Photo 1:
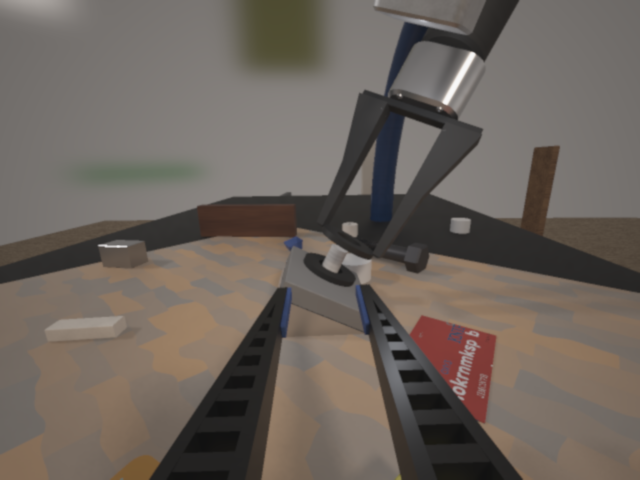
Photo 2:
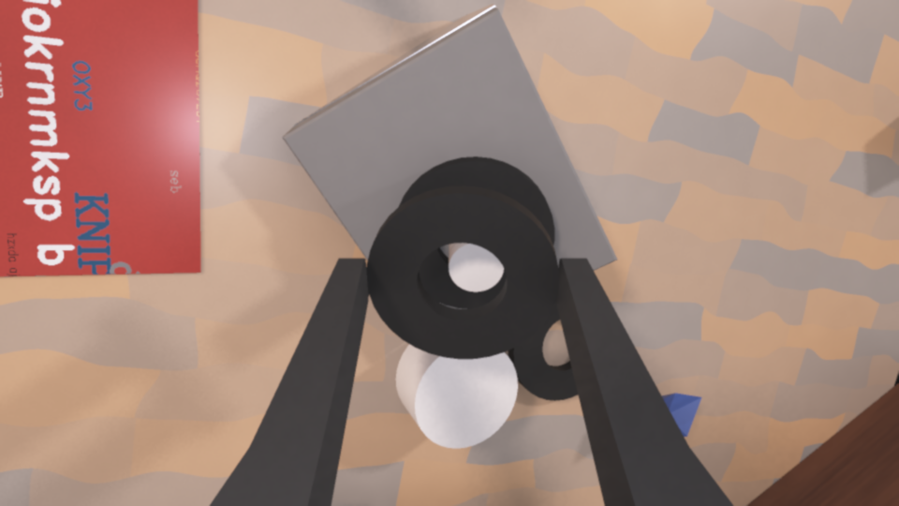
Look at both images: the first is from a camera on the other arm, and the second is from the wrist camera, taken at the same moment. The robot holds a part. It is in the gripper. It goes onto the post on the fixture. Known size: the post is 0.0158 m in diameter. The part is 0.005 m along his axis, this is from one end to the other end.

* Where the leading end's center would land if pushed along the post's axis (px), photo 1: (342, 250)
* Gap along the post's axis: 6.8 mm
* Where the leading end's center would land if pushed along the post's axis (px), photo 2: (462, 261)
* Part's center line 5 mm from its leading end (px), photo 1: (349, 239)
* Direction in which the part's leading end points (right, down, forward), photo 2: [0.06, -0.47, 0.88]
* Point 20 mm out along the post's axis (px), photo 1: (349, 228)
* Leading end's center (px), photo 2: (462, 272)
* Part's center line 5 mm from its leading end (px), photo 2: (461, 282)

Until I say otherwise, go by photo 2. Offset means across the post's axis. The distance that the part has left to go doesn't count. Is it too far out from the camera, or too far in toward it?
Too far in toward the camera, 2.2 mm.

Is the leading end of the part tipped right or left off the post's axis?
Right

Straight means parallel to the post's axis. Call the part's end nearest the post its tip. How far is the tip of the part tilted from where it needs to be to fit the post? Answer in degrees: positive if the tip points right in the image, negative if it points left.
+4°

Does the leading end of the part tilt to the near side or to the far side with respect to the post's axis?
Near side
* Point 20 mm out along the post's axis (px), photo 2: (479, 304)
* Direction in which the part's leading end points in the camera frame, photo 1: [-0.49, 0.85, 0.21]
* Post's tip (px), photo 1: (339, 248)
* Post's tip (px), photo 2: (476, 267)
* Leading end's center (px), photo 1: (346, 244)
